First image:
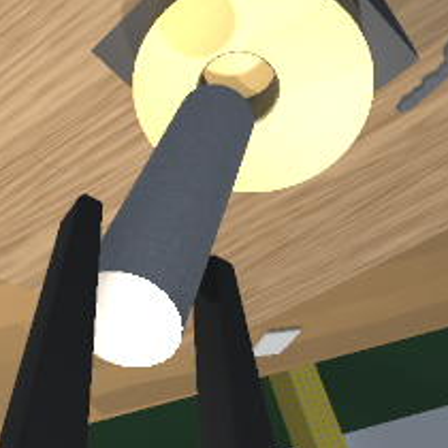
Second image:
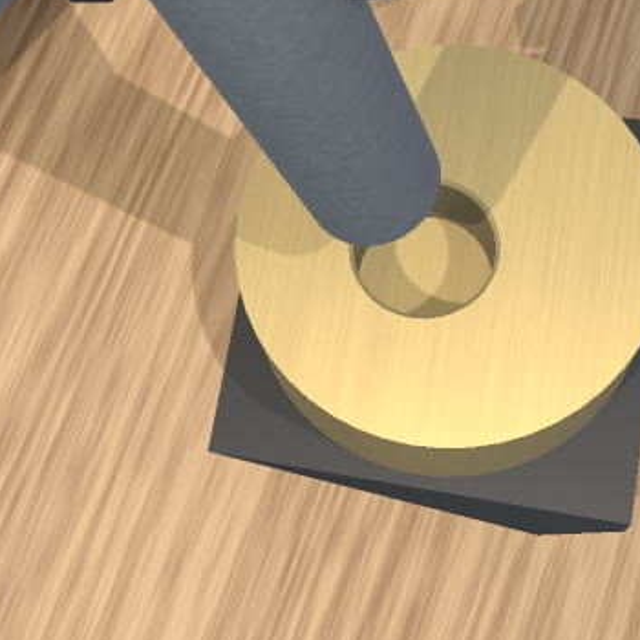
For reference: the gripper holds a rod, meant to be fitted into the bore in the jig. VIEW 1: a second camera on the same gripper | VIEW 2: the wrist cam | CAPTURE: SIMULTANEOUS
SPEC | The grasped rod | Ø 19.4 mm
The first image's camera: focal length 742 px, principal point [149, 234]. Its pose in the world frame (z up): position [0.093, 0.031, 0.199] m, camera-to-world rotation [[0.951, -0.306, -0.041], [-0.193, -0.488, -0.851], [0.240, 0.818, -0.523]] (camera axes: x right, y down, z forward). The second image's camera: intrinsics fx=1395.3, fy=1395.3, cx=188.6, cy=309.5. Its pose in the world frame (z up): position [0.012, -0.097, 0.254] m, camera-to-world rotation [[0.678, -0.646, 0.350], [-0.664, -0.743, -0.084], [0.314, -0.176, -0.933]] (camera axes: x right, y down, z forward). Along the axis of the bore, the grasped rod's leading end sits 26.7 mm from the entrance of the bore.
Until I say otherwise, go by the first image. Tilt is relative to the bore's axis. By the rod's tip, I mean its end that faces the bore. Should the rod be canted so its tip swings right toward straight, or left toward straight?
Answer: Left
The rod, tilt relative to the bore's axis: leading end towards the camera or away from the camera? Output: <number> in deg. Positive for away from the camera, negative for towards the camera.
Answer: 4.9
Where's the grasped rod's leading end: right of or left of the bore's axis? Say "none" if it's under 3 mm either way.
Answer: Left
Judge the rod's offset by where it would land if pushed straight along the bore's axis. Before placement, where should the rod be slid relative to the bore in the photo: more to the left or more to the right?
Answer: It should be slid more to the right.
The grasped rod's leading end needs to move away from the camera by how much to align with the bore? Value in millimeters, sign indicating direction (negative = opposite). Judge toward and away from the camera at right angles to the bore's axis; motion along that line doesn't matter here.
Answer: 4.6
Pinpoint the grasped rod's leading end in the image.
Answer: [215, 120]
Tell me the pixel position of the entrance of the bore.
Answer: [237, 90]
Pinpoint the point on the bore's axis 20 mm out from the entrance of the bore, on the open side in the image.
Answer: [236, 125]
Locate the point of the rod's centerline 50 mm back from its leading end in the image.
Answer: [169, 221]
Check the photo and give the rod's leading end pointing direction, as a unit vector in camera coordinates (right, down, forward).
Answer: [0.25, -0.52, 0.82]
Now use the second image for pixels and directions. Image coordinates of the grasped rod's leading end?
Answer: [372, 180]
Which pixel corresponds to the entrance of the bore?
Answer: [423, 246]
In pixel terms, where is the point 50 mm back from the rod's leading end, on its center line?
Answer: [276, 20]
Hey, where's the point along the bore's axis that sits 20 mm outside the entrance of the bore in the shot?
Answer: [422, 202]
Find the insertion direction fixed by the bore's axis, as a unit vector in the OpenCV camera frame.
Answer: [0.17, 0.28, 0.95]
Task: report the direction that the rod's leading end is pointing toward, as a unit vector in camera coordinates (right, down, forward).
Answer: [0.33, 0.26, 0.91]
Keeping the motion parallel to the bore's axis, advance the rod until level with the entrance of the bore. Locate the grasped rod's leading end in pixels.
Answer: [379, 242]
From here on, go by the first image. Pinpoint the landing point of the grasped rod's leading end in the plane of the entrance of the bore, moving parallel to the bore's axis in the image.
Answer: [220, 74]
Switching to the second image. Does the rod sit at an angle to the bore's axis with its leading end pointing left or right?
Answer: Right
